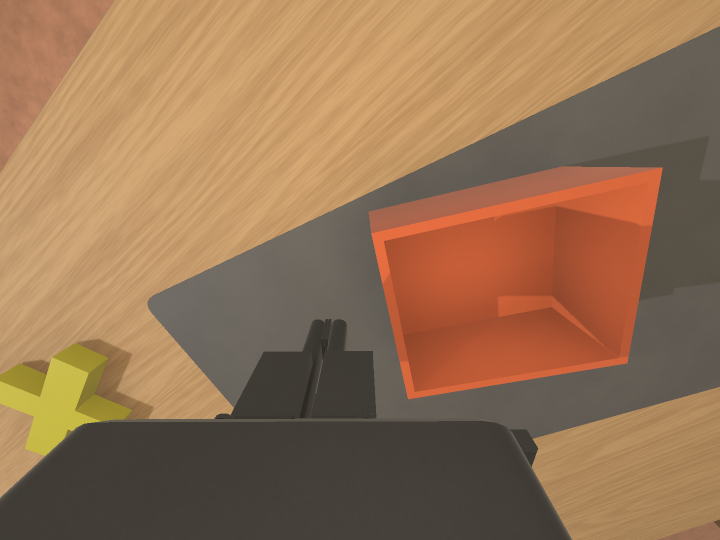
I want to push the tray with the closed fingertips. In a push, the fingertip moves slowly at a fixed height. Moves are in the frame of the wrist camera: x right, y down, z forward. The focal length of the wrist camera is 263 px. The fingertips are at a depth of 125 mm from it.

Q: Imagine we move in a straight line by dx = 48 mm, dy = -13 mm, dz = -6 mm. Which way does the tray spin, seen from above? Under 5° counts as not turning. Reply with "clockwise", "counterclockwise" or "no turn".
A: no turn

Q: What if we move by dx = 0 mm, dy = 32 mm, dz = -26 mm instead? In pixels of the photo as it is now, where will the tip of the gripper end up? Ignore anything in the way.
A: [321, 431]

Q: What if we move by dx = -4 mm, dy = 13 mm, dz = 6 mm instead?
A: [321, 354]

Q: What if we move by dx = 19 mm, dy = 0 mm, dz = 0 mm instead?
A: [369, 331]
